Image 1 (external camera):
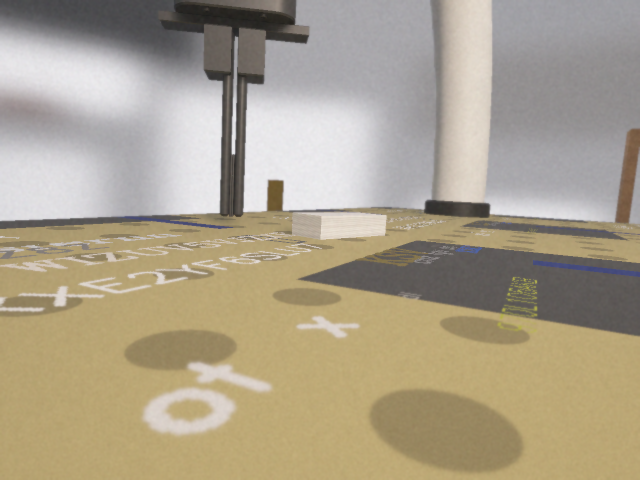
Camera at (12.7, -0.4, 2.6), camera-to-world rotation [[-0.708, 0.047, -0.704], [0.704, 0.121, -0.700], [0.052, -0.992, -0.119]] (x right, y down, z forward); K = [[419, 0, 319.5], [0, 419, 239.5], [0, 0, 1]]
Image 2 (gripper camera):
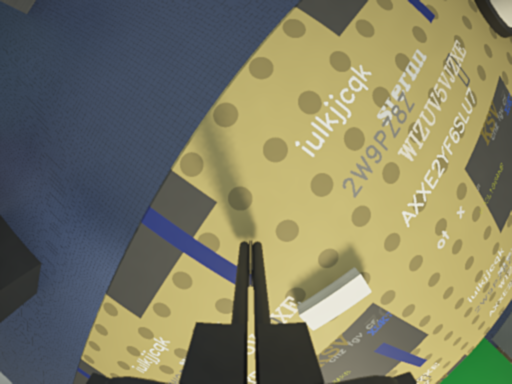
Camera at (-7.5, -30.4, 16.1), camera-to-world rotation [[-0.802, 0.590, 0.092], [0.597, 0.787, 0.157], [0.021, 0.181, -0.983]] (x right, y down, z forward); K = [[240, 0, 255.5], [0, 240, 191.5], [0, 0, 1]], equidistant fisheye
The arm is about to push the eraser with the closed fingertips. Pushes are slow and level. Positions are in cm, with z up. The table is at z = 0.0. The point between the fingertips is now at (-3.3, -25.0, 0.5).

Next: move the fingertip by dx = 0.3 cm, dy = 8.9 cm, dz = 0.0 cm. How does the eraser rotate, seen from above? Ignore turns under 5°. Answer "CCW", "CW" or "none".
CCW

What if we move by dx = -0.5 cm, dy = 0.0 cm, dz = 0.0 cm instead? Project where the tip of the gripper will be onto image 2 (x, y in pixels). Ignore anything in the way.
(256, 244)
